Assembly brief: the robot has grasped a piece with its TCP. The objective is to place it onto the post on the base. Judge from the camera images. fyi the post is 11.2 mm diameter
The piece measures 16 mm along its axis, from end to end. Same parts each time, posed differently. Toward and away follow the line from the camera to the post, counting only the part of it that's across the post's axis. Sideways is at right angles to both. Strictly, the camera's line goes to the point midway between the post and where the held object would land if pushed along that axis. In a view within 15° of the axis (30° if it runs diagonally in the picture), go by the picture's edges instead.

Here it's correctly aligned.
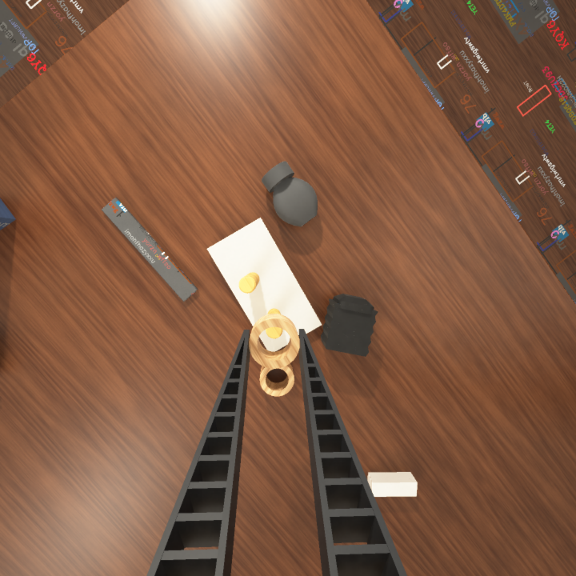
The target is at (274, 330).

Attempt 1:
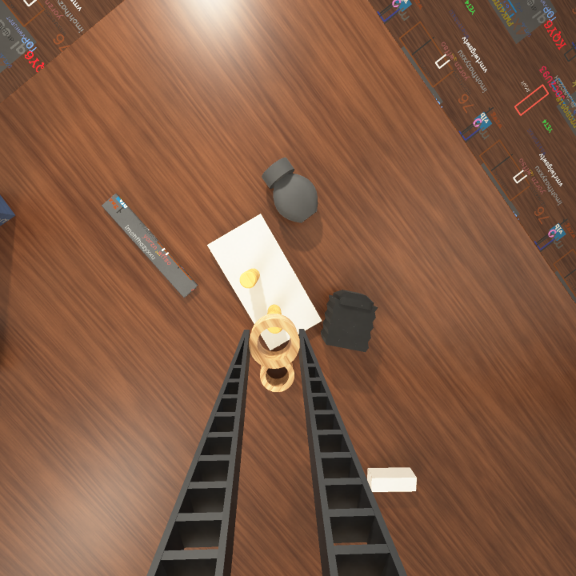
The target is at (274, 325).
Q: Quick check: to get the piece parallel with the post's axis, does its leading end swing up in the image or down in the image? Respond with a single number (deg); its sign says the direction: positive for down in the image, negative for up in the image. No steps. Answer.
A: 0.0

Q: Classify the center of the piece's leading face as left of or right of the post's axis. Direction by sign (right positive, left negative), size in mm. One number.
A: -0.6

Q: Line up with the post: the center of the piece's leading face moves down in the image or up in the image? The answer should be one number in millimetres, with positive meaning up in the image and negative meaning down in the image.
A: 3.1

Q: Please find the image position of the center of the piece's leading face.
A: (274, 336)

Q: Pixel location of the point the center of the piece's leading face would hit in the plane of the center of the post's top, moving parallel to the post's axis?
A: (274, 330)

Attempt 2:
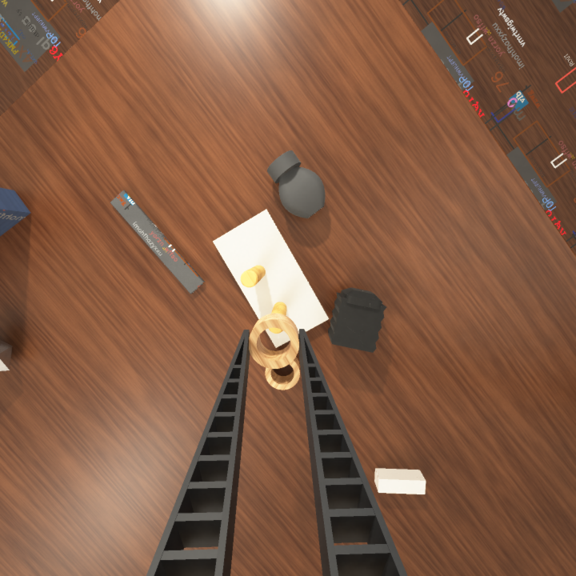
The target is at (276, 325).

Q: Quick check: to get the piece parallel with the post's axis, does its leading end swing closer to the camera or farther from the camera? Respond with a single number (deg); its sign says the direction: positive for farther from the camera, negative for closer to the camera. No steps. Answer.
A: 0.0

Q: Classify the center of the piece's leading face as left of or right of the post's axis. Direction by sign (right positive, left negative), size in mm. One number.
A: 0.8

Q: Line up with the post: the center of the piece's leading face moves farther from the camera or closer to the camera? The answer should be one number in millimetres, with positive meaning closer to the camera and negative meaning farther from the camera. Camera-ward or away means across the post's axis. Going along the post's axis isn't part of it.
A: 3.1

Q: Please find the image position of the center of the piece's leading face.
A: (275, 335)

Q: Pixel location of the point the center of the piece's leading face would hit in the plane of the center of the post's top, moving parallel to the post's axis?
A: (276, 330)

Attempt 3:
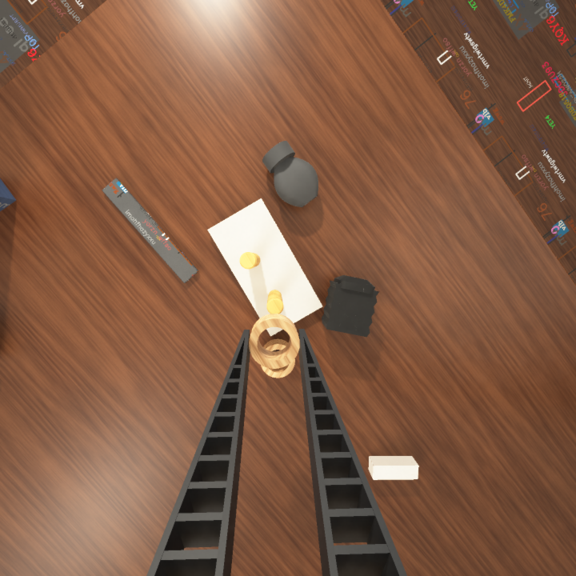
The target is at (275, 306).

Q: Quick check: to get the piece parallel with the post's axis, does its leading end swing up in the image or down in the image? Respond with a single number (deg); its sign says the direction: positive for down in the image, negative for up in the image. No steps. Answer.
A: 0.2

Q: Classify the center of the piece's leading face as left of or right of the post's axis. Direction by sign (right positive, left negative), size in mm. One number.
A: -0.6

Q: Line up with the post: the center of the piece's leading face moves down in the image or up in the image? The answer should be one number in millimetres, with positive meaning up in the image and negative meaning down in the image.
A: 15.7

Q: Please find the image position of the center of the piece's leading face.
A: (274, 336)

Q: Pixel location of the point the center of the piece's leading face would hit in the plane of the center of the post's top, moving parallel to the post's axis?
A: (274, 330)

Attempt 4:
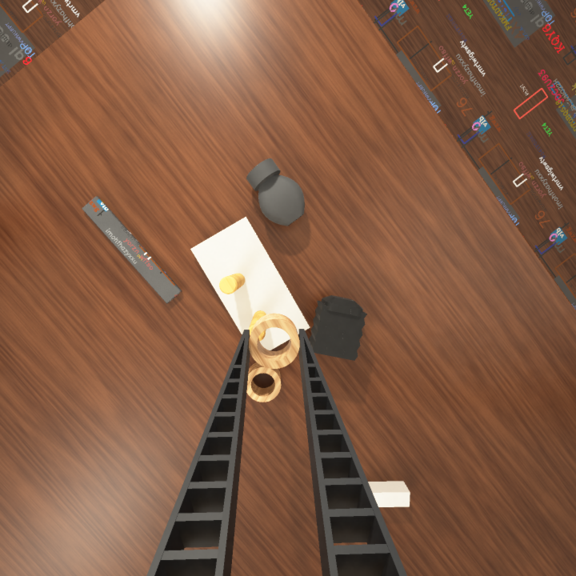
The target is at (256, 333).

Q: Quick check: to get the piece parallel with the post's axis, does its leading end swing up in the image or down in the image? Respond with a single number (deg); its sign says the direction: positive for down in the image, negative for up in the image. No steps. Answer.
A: 2.2

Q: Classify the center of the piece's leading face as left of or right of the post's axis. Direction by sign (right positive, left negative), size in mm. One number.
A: 11.2

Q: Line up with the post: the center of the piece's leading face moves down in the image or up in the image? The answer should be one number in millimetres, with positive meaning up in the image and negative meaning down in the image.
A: 0.4

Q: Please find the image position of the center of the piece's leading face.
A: (274, 336)

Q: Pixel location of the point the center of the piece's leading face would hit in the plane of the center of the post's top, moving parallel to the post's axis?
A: (274, 333)

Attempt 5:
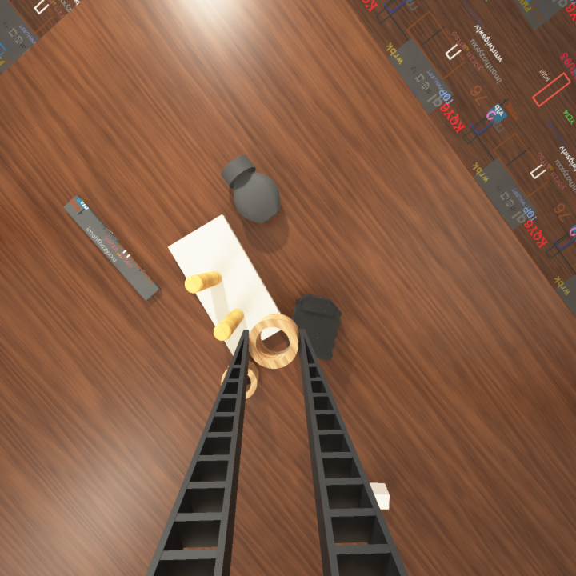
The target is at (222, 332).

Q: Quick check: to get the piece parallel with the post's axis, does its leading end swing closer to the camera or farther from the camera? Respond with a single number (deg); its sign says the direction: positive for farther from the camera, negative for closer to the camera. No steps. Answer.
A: 2.6

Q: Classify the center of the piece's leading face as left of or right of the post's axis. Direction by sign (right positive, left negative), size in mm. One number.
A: 30.7

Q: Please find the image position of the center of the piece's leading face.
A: (276, 336)

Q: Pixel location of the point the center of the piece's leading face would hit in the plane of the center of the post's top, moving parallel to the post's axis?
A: (276, 334)

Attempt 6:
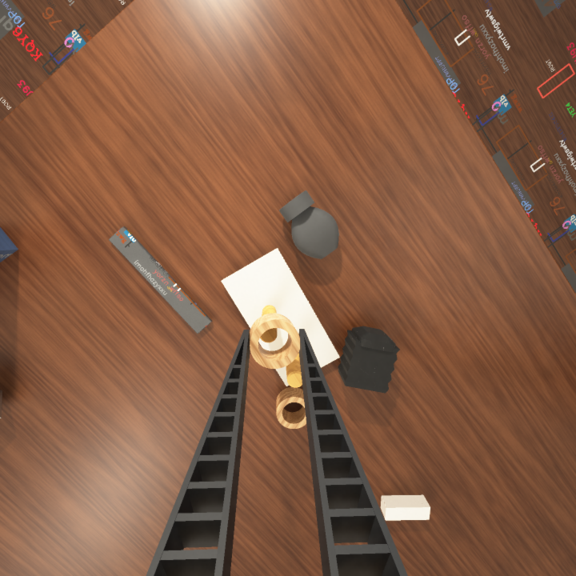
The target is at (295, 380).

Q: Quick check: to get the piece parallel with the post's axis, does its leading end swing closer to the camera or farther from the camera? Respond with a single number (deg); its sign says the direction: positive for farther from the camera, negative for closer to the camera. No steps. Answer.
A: -1.3

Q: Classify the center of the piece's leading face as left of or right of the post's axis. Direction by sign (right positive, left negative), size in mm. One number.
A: -12.0

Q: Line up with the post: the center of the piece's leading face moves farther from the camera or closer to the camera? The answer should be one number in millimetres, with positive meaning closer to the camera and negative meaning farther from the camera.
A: -31.1

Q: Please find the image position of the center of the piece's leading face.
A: (272, 335)

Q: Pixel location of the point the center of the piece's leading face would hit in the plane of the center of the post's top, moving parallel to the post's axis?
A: (272, 334)

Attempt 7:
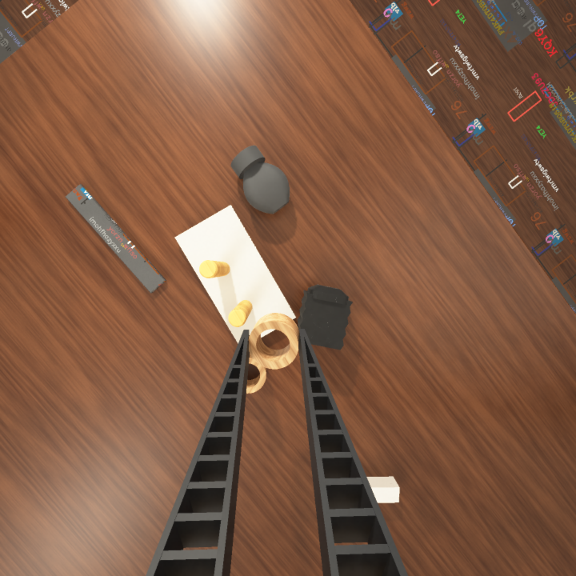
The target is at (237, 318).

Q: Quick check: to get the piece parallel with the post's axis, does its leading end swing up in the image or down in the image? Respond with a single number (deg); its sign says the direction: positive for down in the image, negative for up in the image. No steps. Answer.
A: 8.2

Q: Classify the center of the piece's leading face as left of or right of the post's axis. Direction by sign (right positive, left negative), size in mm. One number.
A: 23.9

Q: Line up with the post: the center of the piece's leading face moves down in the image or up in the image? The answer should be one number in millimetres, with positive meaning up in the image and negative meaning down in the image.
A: 9.8

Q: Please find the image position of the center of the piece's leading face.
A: (276, 335)

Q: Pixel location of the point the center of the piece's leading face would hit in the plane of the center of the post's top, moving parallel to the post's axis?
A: (276, 334)
